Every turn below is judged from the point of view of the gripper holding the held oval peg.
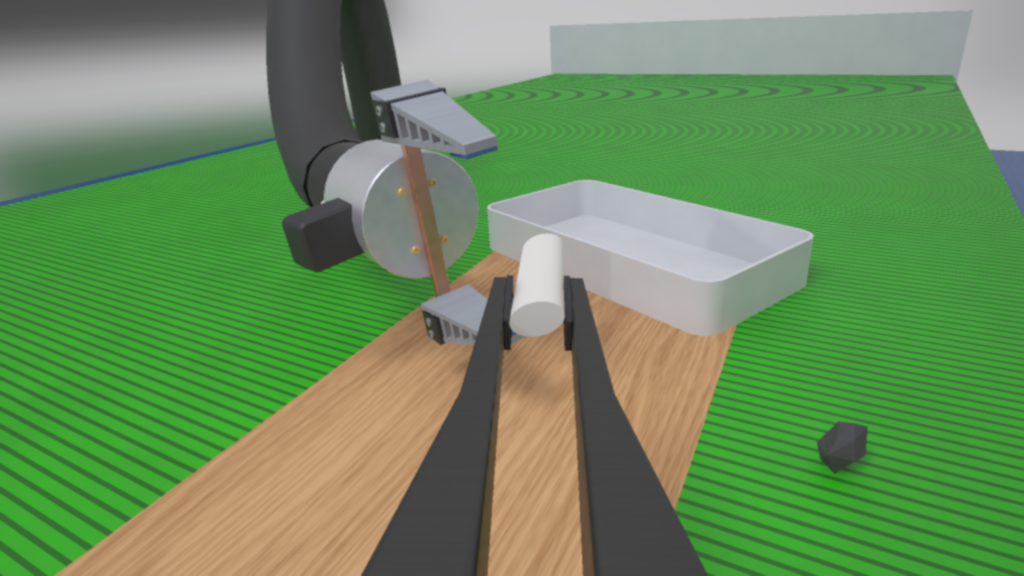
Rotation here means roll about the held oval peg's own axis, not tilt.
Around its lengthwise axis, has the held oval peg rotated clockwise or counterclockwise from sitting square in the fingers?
counterclockwise
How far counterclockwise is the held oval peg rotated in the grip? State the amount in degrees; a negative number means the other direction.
16
